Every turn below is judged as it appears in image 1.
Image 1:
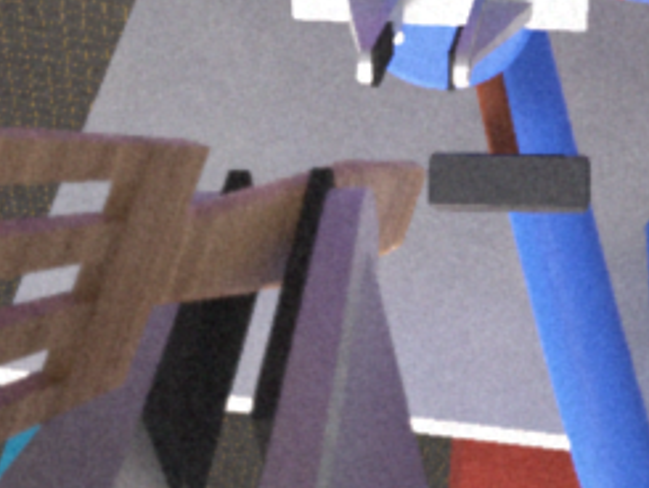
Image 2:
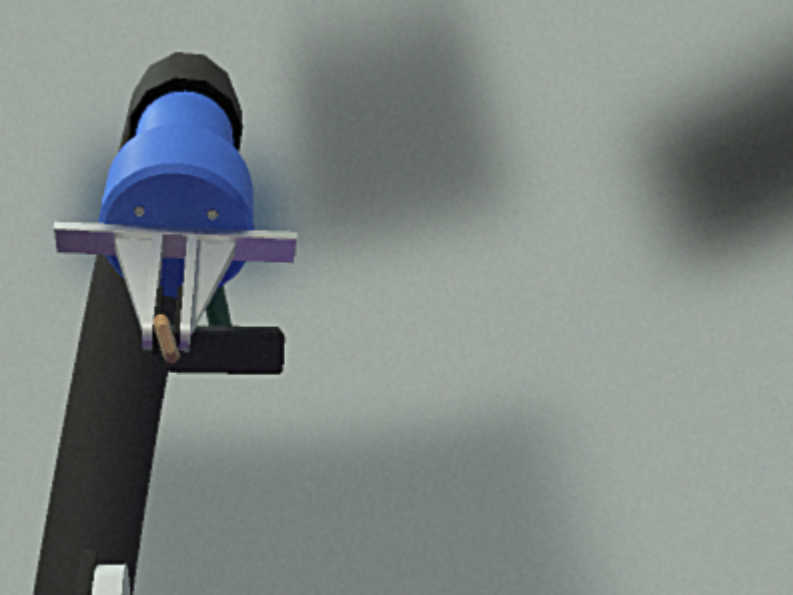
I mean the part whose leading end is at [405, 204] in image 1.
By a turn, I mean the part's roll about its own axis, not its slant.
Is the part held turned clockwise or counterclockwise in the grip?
clockwise
